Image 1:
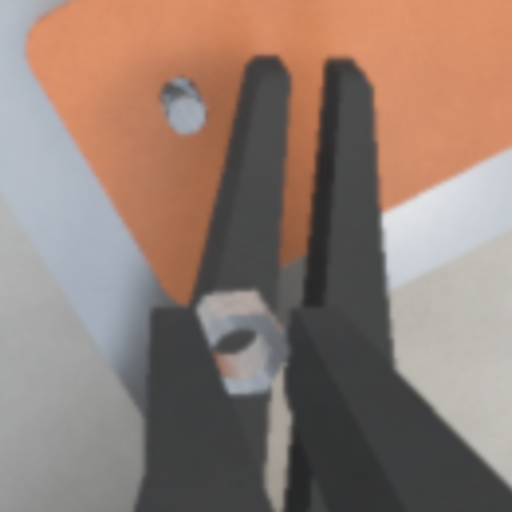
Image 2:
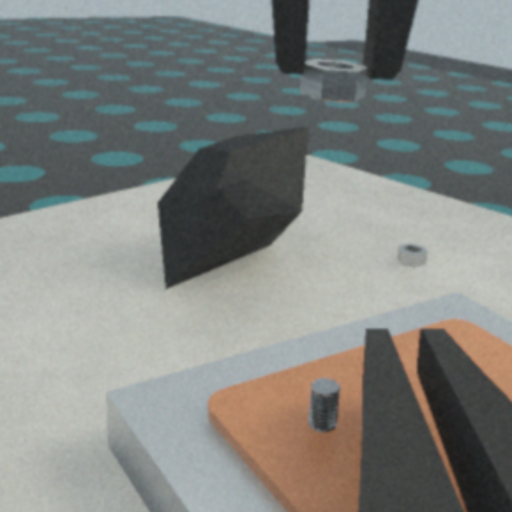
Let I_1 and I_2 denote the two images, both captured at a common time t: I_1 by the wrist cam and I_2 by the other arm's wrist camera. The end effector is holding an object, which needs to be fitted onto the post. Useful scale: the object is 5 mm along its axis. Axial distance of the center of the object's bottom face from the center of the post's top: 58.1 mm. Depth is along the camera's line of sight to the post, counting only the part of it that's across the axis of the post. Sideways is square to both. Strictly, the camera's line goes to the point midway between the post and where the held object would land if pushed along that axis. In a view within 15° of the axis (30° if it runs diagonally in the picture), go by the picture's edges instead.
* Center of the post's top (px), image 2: (325, 385)
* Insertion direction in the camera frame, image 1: [-0.04, -0.33, 0.94]
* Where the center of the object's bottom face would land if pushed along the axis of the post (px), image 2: (310, 393)
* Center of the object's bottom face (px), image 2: (332, 95)
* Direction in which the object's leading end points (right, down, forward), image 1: [-0.08, -0.34, 0.94]
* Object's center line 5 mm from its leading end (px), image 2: (335, 65)
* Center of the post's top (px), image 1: (187, 116)
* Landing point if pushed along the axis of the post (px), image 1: (164, 134)
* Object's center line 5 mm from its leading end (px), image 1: (240, 354)

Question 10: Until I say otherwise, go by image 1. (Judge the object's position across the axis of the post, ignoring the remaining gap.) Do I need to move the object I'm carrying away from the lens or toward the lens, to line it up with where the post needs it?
I need to move it toward the lens.

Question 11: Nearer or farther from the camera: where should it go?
nearer
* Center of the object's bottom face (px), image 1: (230, 330)
